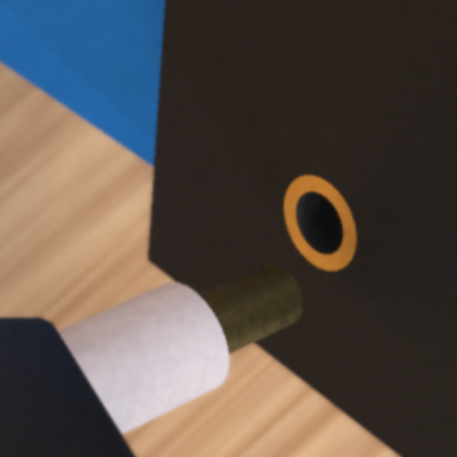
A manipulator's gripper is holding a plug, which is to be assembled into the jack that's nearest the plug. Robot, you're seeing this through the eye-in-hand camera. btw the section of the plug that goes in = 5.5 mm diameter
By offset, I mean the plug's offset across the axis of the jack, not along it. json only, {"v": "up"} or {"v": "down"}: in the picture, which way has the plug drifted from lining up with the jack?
{"v": "down"}
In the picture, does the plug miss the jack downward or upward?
It misses downward in the picture.
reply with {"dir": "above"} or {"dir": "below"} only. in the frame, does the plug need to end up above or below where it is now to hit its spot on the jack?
{"dir": "above"}
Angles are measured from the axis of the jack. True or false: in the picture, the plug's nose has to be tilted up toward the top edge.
False
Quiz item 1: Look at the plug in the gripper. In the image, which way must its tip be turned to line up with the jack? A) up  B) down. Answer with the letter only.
B
